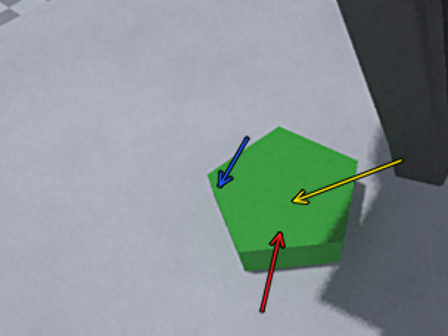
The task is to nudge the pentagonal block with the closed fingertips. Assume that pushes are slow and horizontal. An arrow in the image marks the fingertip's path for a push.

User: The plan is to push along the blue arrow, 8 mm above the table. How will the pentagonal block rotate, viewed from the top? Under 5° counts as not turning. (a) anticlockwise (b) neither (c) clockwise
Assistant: a
